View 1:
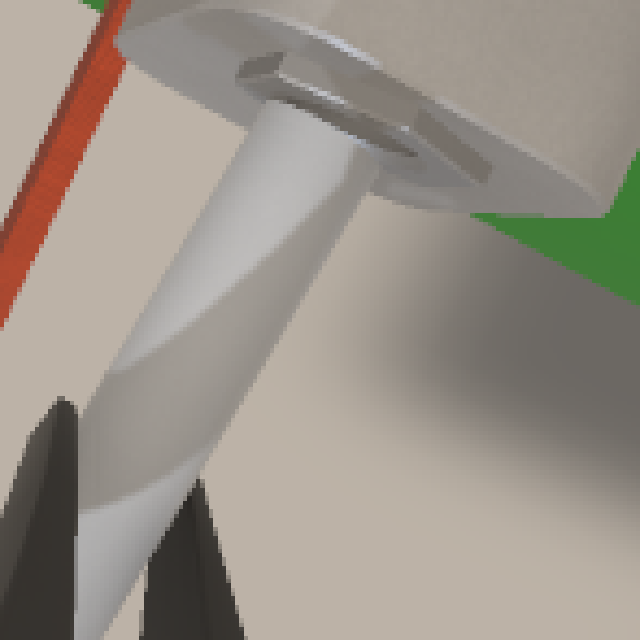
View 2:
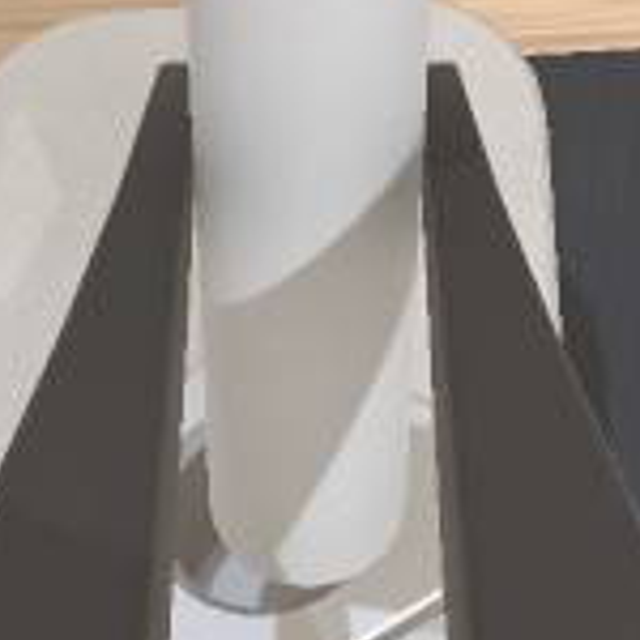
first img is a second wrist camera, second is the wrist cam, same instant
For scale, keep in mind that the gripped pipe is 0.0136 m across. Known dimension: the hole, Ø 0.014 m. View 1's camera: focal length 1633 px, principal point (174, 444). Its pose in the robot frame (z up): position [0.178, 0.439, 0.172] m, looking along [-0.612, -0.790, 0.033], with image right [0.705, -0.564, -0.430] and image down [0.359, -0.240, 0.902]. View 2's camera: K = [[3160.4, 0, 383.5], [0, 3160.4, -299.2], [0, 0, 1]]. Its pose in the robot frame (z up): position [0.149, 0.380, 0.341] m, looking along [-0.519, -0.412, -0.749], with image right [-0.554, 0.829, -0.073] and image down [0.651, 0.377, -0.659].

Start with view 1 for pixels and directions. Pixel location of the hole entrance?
(355, 135)
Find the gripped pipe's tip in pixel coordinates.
(322, 136)
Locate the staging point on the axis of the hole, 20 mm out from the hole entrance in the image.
(271, 311)
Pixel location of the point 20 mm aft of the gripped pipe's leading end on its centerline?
(222, 305)
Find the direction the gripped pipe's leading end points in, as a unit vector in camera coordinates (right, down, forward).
[0.51, -0.86, -0.01]
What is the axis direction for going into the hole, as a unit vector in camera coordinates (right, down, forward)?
[0.43, -0.90, -0.03]
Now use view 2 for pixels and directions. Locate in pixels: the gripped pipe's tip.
(308, 494)
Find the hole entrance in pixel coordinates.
(264, 505)
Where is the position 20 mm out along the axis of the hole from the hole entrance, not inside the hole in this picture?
(232, 360)
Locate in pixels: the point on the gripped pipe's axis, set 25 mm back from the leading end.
(308, 303)
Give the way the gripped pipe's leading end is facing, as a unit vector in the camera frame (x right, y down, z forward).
[-0.02, 0.67, 0.75]
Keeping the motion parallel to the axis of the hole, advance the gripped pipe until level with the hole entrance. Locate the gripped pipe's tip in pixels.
(310, 505)
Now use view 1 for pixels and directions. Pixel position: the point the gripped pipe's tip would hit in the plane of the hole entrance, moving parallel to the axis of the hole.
(329, 121)
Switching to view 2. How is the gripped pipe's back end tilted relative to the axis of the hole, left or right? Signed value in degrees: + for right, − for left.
5.2
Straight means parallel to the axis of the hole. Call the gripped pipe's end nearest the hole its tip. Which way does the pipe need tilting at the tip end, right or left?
Right
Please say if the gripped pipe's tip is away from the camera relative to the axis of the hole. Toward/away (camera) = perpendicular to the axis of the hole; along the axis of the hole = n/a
No
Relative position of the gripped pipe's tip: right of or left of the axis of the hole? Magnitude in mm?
3.1 mm right
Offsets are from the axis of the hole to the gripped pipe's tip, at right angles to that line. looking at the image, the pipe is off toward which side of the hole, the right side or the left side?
the right side
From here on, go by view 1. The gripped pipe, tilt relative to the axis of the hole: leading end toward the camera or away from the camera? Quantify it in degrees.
1.3 degrees away
